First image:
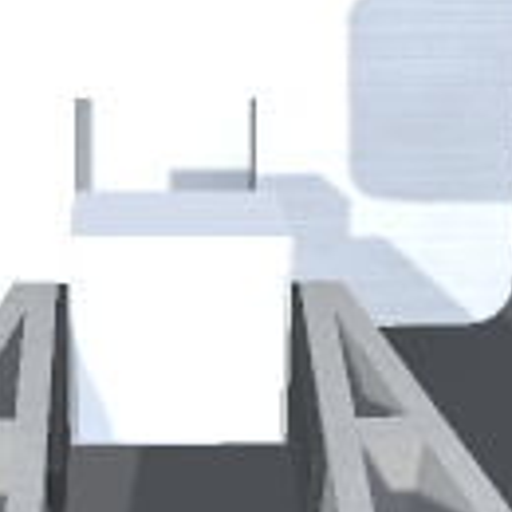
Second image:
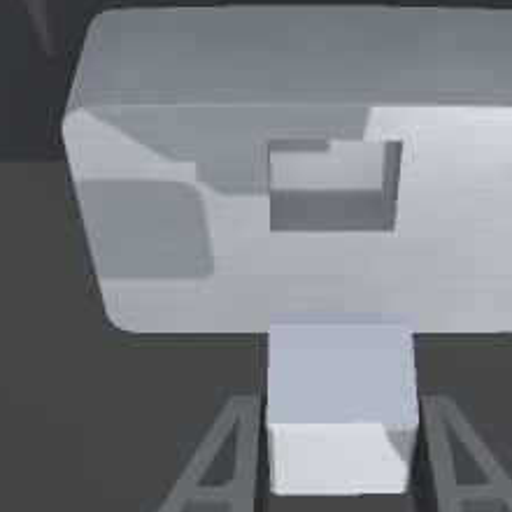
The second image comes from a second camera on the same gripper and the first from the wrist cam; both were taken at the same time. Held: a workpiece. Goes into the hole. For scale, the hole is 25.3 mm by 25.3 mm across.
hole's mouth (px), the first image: [164, 187]
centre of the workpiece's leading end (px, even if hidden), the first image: [173, 283]
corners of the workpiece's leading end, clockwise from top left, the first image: [82, 196], [266, 195], [261, 366], [83, 367]
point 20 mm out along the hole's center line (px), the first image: [168, 228]
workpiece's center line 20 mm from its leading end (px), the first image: [179, 347]
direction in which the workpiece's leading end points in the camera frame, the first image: [0.00, -0.18, 0.98]
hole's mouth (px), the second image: [333, 188]
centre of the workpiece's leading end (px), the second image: [338, 358]
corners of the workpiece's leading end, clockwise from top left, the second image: [275, 322], [404, 321], [395, 391], [278, 392]
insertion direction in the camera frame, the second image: [0.00, -0.76, 0.65]
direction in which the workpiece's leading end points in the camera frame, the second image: [0.00, -0.76, 0.65]
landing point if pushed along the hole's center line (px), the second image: [334, 186]
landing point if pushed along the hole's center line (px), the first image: [164, 190]
